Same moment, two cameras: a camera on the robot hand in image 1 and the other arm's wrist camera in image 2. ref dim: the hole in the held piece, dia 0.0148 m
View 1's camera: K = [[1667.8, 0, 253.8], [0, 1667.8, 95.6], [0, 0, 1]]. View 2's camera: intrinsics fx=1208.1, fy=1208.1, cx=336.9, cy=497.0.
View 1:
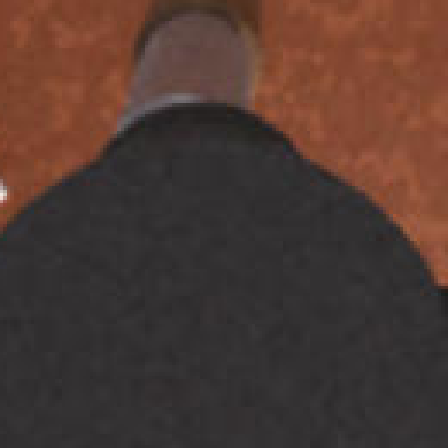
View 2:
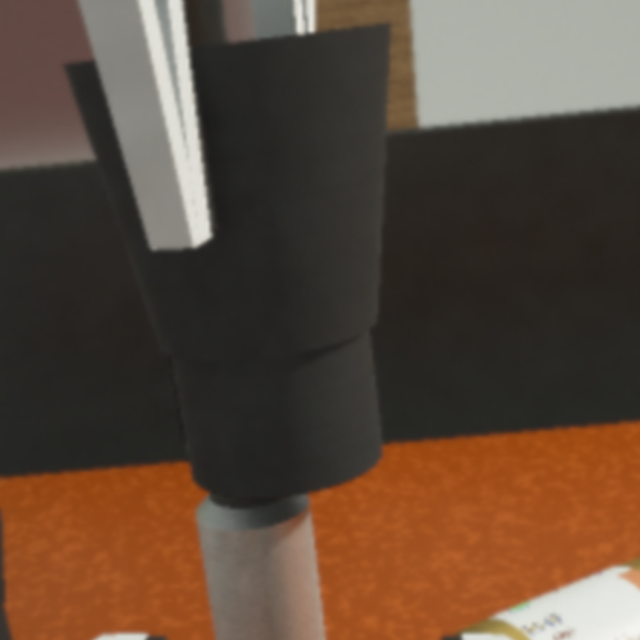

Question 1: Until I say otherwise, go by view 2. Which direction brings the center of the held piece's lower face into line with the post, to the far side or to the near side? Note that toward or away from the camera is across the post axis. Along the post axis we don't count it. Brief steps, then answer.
View 2: leading end at [287, 463], post at [250, 491]
View 1: leading end at [200, 220], post at [177, 169]
Let g be the gap along the axis, d the offset away from view 2's camera, and s the offset to the right in view 2
s ≈ 5.1 mm
In view 2 it looks 2.9 mm out along the axis: 0.92 g + 0.38 d - 0.01 s = 2.9
In view 1 it looks 3.1 mm across the axis (right is positive): 0.87 d + 0.49 s = 3.1
Solving: g = 2.9 mm, d = 0.7 mm
=> Near side

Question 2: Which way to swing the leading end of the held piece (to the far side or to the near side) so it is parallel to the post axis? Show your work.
If it were straight, the held piece would be seen about 68° from end-on
It's seen about 71° from end-on
Its tail end leans 71 - 68 = 3° to the far side, so its leading end points to the near side
=> Far side

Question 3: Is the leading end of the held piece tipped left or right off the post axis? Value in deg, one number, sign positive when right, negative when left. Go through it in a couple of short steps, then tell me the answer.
Leading end at [287, 463]
50 mm back along its center line: [228, 46]
If it were straight, that would be at [236, 46]
The difference has a component of 8.4 px left
At about 8.99 px/mm, that's 8.4 / 8.99 = 0.9 mm
Its tail end leans asin(0.9 / 50) = 1° that way, so its leading end points right
=> 1
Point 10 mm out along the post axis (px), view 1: [173, 194]
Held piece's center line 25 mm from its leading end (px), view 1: [201, 291]
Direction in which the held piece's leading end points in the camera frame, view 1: [-0.03, -0.17, 0.98]
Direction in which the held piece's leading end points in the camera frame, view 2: [0.12, 0.93, 0.36]
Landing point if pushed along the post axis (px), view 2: [290, 484]
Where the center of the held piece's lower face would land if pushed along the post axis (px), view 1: [201, 212]
